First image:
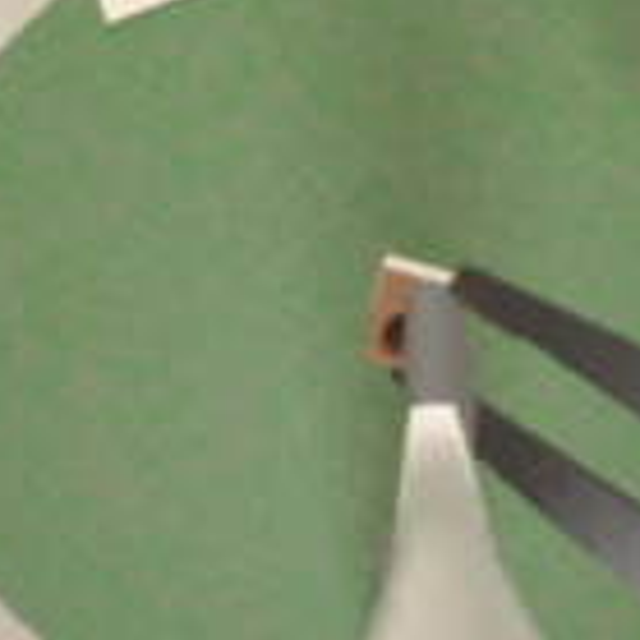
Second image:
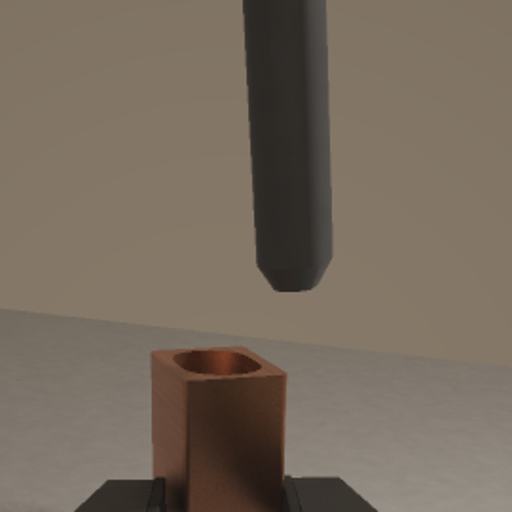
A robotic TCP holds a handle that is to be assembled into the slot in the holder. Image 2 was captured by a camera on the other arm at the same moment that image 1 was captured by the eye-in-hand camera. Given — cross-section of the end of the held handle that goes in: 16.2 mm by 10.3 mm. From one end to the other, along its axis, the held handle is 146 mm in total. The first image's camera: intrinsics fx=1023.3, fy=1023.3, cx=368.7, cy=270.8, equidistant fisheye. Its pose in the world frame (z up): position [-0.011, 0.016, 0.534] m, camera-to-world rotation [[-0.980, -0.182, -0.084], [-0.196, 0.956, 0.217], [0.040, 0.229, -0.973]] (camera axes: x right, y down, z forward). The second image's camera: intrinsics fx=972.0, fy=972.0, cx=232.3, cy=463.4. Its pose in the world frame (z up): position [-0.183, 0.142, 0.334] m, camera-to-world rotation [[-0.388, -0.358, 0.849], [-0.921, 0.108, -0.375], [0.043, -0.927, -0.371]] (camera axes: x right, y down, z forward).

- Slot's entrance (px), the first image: (417, 340)
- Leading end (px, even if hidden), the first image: (435, 303)
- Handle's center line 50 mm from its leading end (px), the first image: (439, 390)
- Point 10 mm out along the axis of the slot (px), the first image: (417, 352)
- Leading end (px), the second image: (296, 286)
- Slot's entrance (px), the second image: (215, 362)
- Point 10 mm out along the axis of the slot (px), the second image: (216, 297)
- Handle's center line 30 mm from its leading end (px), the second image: (288, 80)
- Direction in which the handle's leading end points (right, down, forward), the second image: [0.06, 0.94, 0.34]
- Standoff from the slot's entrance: 11.4 mm
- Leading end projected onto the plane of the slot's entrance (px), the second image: (294, 358)
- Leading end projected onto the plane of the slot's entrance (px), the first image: (434, 292)

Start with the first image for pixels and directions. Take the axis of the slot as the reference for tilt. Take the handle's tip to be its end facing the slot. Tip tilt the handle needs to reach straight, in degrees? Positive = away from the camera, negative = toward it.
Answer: +4°

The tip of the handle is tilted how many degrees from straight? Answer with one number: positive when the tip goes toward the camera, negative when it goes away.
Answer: +4°

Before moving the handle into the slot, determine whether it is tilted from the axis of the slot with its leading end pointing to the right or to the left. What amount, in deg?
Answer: Right, 2 degrees

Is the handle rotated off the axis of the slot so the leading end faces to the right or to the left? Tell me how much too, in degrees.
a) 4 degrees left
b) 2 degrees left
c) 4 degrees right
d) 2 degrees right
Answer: d

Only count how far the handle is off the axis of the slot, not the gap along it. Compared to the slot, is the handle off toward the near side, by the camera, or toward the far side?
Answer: Toward the near side, 11.8 mm.

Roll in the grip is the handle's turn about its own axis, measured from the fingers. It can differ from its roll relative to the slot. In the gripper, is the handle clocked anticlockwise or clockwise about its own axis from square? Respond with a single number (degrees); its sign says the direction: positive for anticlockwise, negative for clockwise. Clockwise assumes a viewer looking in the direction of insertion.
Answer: 31

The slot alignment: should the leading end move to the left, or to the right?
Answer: Left

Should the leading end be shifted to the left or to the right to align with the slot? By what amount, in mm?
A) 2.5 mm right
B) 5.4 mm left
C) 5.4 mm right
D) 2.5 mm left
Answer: B

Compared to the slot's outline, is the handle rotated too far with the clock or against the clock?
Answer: with

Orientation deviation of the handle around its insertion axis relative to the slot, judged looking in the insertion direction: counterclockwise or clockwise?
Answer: clockwise

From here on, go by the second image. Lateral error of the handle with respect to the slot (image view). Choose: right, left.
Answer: Right

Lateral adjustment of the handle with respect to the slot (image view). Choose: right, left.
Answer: Left
